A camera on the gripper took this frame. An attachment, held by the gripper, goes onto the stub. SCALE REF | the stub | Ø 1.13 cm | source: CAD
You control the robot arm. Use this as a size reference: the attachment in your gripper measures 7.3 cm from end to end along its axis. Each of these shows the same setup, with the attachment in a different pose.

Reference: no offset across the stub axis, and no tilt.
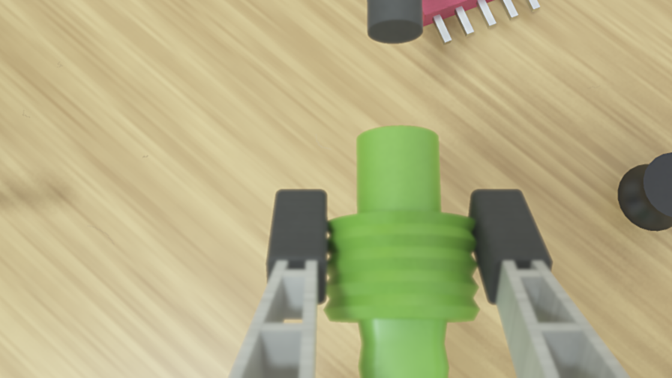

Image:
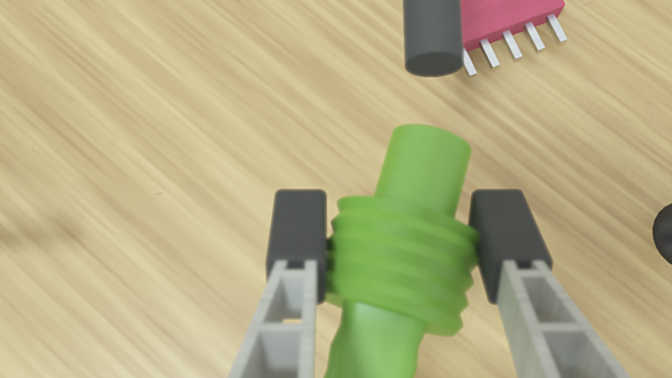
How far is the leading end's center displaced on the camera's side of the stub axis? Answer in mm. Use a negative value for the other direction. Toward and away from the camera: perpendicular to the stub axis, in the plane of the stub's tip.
-7.1
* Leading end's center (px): (432, 141)
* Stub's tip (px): (434, 65)
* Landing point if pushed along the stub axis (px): (429, 80)
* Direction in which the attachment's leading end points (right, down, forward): [0.29, -0.92, 0.26]
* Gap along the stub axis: 12.9 mm

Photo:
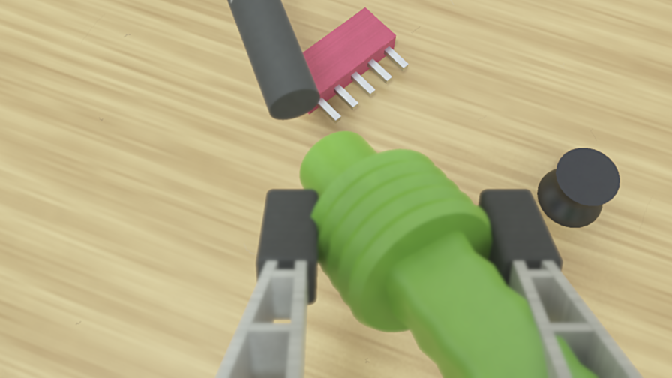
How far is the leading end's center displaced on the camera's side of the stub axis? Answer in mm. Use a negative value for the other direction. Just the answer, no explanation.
-3.3
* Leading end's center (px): (334, 164)
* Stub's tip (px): (294, 104)
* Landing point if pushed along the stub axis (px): (311, 106)
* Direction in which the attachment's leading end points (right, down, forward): [-0.46, -0.57, 0.69]
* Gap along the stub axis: 14.4 mm

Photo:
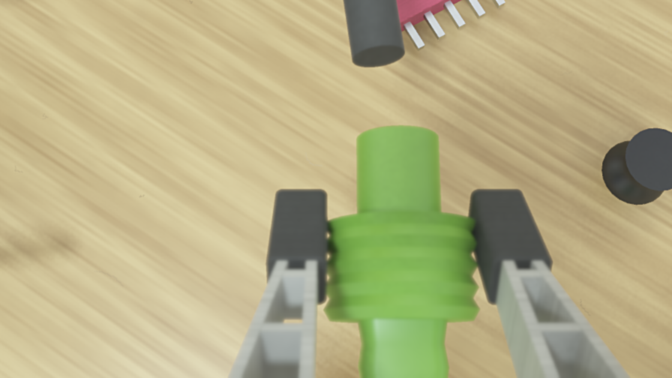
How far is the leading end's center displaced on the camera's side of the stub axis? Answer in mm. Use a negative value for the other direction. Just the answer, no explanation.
+6.5
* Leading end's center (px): (397, 137)
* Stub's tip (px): (378, 56)
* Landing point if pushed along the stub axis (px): (382, 43)
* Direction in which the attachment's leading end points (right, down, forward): [0.00, -0.97, 0.22]
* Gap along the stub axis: 20.0 mm

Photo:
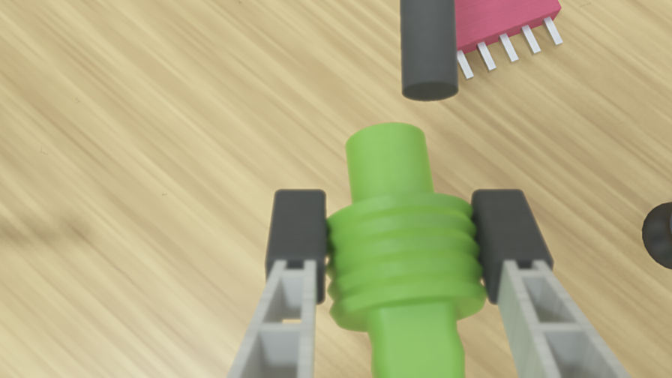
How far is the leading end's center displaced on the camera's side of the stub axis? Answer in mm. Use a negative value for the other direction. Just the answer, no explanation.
-1.1
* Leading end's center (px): (384, 141)
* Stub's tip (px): (430, 91)
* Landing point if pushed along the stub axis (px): (384, 95)
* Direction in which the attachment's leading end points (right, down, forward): [-0.10, -0.91, 0.39]
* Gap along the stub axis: 9.7 mm

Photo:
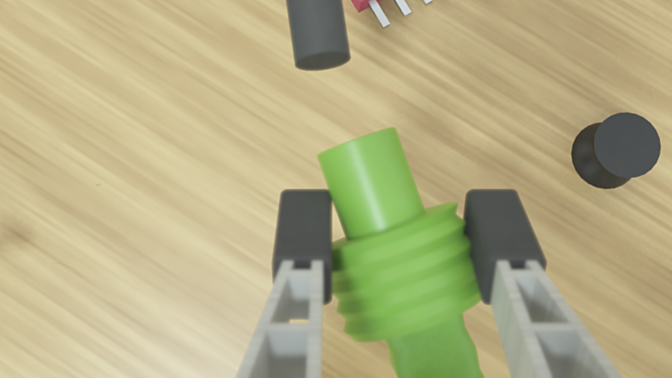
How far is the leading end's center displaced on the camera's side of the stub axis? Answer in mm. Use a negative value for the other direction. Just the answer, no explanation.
+3.5
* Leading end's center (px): (355, 140)
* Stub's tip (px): (322, 61)
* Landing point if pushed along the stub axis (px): (342, 52)
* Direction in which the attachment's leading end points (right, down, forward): [-0.34, -0.94, 0.00]
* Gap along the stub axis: 17.7 mm

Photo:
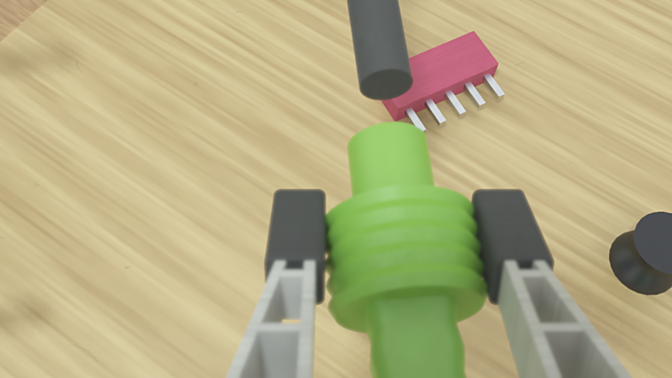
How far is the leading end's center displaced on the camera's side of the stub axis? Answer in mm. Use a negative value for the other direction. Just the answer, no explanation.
-0.6
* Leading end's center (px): (386, 143)
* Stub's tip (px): (386, 85)
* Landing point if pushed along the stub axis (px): (378, 88)
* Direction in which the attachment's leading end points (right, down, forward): [-0.08, -0.88, 0.47]
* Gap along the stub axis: 13.4 mm

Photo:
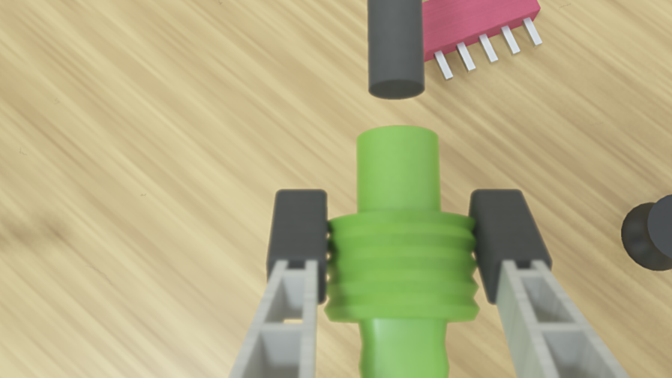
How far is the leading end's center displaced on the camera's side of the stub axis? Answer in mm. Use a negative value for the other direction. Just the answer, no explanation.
+0.2
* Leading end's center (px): (397, 137)
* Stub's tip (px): (396, 89)
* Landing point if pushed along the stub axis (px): (396, 89)
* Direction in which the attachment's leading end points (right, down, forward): [0.00, -0.97, 0.23]
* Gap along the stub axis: 10.0 mm
